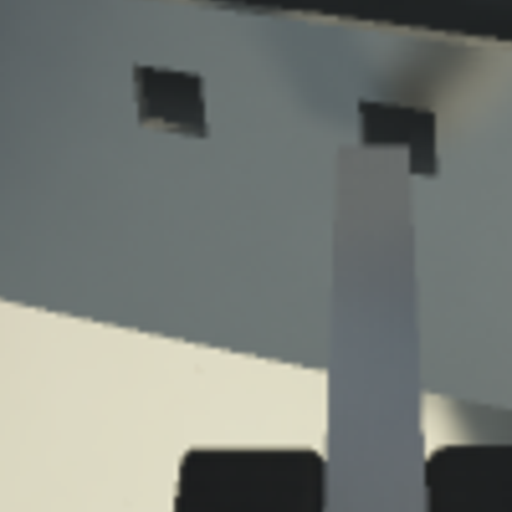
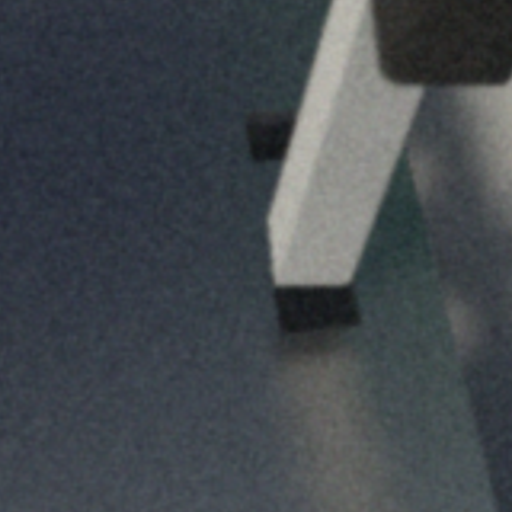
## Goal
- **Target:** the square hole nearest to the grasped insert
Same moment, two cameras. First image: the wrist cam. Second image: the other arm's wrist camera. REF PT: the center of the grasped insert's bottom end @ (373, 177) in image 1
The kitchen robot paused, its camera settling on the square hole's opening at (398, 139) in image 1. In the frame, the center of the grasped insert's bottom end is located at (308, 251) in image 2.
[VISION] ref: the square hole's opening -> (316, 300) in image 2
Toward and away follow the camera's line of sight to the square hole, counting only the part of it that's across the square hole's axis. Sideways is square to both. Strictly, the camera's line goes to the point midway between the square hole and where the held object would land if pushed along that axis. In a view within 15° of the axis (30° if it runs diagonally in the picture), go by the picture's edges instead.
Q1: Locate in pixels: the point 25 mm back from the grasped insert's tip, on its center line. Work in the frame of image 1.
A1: (374, 305)
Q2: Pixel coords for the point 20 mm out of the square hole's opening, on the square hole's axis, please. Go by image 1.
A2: (333, 251)
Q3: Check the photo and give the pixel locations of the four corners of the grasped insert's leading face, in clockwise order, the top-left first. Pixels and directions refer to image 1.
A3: (336, 145), (409, 144), (409, 208), (338, 208)
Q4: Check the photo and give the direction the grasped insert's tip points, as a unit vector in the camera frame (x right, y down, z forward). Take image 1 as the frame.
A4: [-0.02, -0.45, 0.89]
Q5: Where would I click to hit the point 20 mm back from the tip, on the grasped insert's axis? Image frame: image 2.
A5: (342, 151)
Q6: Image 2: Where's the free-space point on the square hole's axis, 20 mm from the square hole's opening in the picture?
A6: (311, 154)
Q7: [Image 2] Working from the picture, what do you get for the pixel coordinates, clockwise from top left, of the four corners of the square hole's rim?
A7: (270, 276), (351, 267), (363, 324), (280, 334)
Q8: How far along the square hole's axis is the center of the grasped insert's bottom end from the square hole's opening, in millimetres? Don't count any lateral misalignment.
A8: 6.5 mm
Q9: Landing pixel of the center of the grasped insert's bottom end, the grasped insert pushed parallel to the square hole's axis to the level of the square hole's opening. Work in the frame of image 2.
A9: (310, 297)
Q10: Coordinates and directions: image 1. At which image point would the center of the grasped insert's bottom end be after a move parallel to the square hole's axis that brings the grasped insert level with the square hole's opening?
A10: (393, 142)
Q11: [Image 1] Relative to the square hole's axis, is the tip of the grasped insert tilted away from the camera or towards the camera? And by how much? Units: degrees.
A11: 16 degrees away
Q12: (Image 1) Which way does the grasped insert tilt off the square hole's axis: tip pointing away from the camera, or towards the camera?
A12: away
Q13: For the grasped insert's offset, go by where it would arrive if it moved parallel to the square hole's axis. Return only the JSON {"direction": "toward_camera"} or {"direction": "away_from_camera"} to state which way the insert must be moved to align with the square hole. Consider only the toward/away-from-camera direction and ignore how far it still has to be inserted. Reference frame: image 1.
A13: {"direction": "toward_camera"}
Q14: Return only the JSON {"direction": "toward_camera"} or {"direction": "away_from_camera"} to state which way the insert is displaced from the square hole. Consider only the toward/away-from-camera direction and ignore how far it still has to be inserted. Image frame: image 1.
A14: {"direction": "away_from_camera"}
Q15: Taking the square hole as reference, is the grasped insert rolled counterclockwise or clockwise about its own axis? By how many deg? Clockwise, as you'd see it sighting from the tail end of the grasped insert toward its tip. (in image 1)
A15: 1 degree clockwise
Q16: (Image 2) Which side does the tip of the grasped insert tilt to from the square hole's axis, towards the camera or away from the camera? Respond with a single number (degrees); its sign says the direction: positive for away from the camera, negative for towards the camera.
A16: +19
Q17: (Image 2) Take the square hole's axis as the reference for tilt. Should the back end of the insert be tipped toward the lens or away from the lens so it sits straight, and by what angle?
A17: Away from the lens, 19°
